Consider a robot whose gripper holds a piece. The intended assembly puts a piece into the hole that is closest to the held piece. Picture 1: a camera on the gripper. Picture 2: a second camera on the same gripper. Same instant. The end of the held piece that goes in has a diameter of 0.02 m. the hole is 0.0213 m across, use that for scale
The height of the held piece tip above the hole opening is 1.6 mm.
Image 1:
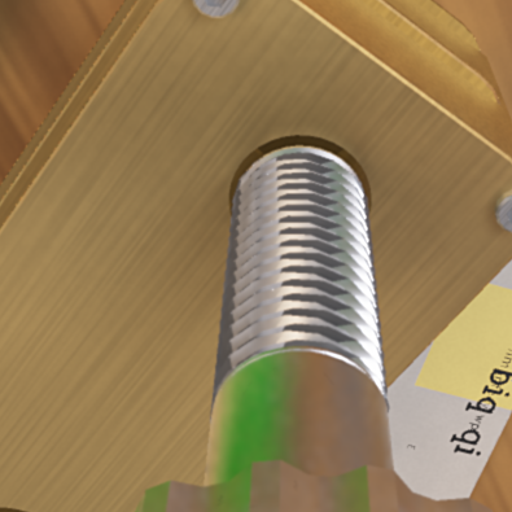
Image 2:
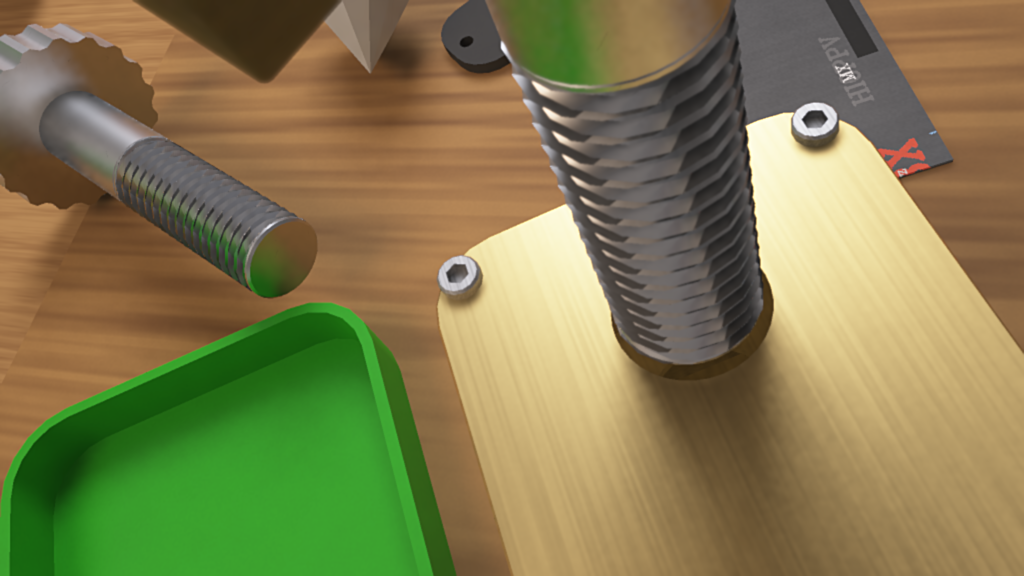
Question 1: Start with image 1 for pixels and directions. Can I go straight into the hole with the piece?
Yes. It's lined up and straight, so guide it straight in.
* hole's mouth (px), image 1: (300, 201)
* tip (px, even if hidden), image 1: (300, 204)
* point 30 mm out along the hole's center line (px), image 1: (299, 306)
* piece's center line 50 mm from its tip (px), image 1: (300, 406)
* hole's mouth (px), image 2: (690, 306)
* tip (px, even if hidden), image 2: (686, 299)
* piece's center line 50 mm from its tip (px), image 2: (618, 21)
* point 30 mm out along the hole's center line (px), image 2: (656, 172)
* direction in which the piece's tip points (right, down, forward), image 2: [0.28, 0.48, 0.83]
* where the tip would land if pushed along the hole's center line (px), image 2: (688, 304)
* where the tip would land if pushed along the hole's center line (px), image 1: (300, 199)
